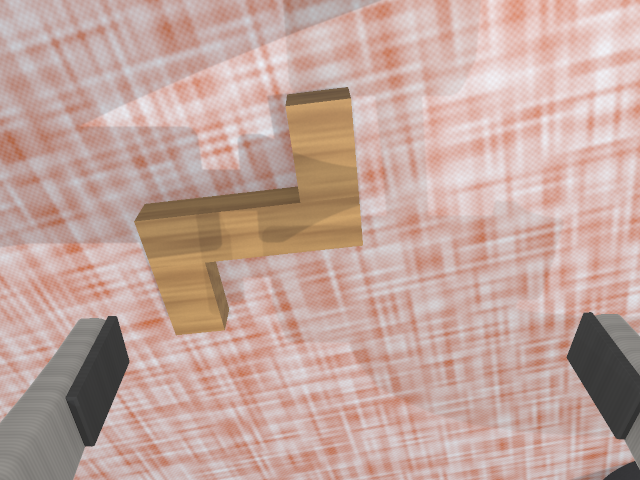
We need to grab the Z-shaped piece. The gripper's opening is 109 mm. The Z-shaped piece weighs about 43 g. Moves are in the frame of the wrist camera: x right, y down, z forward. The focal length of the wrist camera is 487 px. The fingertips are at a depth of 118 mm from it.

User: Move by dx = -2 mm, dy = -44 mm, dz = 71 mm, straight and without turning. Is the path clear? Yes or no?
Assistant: Yes

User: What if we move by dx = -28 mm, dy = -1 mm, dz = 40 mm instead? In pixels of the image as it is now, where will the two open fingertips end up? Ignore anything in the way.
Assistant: (87, 311) and (424, 309)

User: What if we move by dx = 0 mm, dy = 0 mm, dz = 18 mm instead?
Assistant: (150, 325) and (540, 322)
